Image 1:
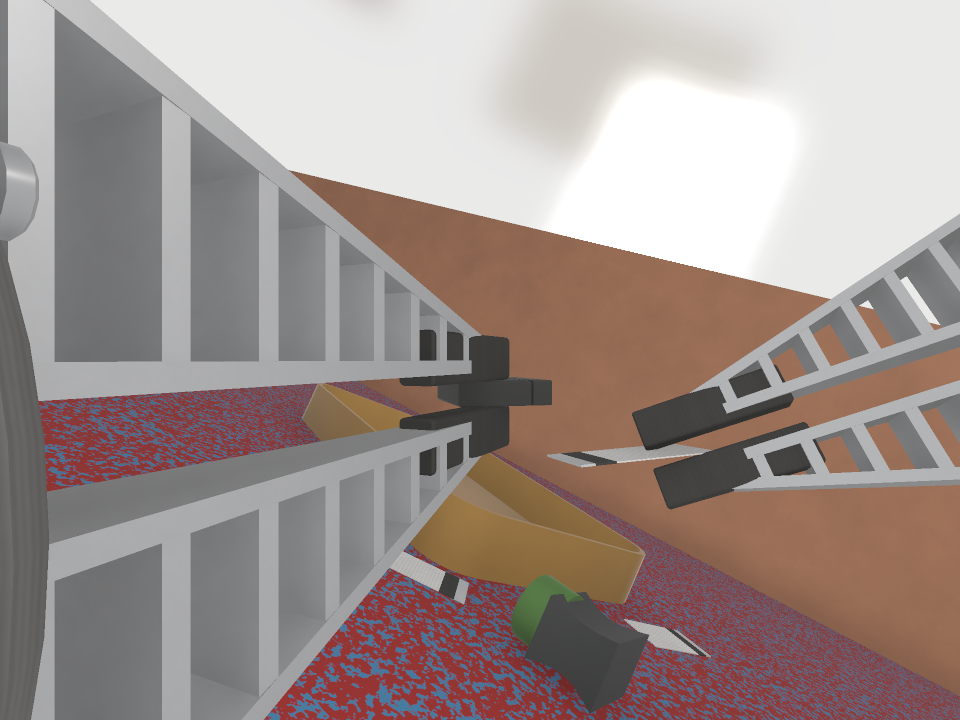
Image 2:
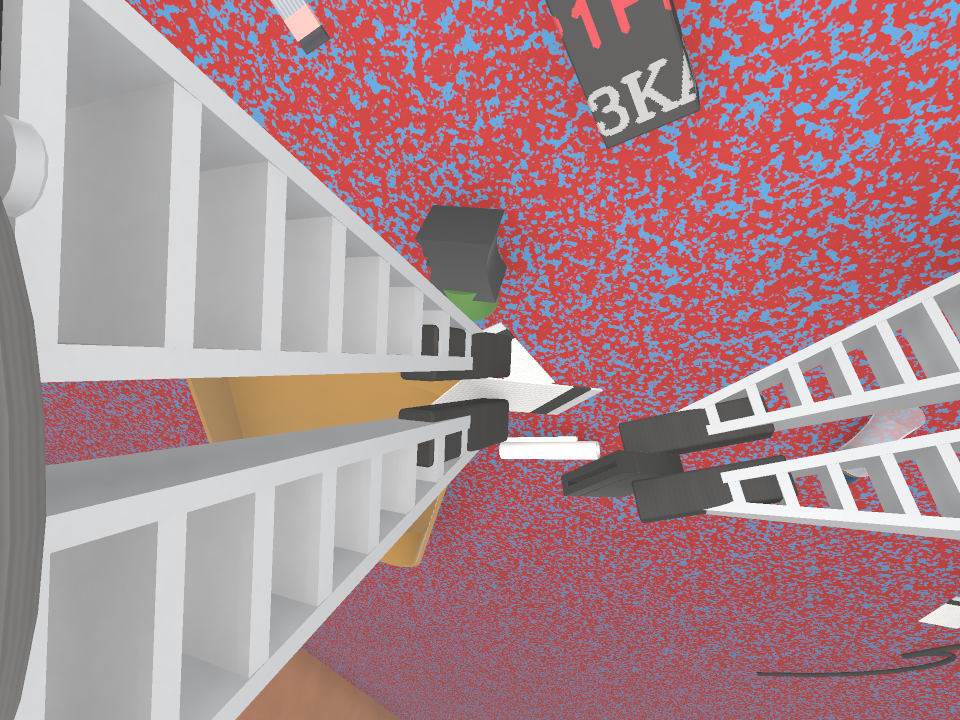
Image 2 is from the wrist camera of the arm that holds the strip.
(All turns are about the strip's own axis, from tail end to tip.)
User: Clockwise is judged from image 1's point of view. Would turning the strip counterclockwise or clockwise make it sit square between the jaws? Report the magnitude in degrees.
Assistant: Counterclockwise, 25 deg
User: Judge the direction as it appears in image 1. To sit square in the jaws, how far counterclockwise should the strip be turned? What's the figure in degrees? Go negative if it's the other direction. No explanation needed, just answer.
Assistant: 25
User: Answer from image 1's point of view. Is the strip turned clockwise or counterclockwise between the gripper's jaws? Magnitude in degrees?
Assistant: Clockwise, 25 deg
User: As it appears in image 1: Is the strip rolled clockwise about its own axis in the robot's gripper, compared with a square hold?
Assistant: Yes
